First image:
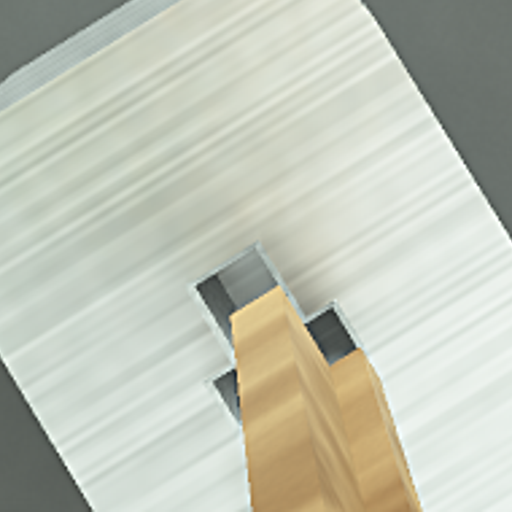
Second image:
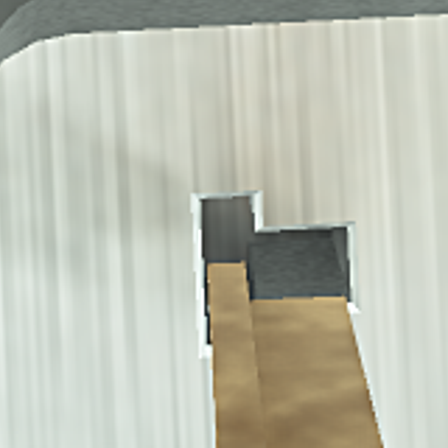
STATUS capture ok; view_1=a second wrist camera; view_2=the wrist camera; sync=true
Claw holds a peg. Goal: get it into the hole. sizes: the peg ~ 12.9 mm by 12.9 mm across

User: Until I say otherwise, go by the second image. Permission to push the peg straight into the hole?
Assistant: No. Shift the peg 1.0 mm to the right and 2.0 mm nearer to the camera. Then guide it straight in.
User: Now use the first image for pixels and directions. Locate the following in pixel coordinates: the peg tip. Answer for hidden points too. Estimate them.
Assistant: [289, 354]
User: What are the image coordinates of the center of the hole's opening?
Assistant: [262, 330]
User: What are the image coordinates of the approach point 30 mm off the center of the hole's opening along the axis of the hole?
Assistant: [282, 461]
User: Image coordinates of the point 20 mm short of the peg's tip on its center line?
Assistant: [307, 448]
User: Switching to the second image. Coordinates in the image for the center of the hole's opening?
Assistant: [276, 271]
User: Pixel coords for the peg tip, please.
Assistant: [278, 327]
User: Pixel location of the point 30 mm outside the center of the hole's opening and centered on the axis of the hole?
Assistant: [307, 418]
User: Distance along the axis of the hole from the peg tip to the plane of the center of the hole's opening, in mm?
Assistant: 7.8 mm
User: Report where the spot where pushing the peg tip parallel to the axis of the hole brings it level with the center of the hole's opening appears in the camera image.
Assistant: [271, 293]
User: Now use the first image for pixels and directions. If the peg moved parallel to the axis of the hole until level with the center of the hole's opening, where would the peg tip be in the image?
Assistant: [283, 325]
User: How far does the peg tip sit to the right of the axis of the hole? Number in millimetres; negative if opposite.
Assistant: 2.2
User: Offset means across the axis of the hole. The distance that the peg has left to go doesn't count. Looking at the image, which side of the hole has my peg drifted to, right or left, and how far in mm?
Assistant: Right, 2.2 mm
